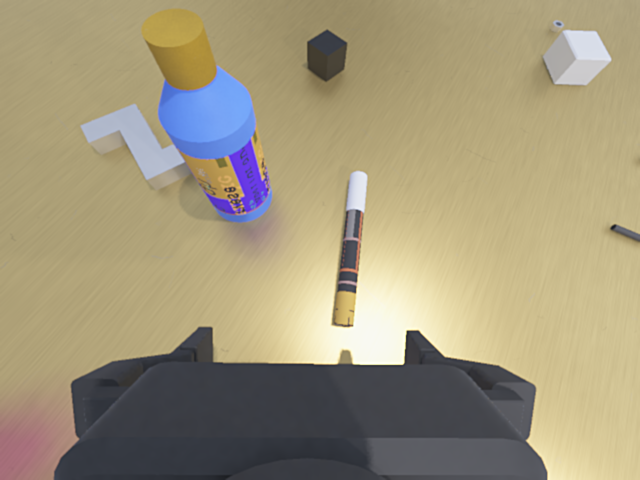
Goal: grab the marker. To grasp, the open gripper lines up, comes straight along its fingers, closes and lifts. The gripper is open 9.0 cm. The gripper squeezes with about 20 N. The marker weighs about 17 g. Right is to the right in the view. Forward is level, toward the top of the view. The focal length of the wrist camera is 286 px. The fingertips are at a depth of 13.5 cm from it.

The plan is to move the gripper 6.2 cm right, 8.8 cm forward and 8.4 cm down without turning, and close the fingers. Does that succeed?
Yes

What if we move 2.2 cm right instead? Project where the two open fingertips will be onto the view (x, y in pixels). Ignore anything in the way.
[260, 345] and [449, 347]

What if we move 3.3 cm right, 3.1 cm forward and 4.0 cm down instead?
[291, 295] and [430, 297]

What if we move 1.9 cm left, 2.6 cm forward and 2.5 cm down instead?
[199, 298] and [354, 301]

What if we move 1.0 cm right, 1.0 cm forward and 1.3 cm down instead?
[242, 325] and [412, 327]

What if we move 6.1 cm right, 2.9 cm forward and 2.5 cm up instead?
[348, 270] and [550, 274]

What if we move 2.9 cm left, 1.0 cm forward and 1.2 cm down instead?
[167, 325] and [340, 327]

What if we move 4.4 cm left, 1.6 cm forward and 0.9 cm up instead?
[115, 307] and [312, 310]

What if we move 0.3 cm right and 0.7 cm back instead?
[218, 361] and [412, 363]
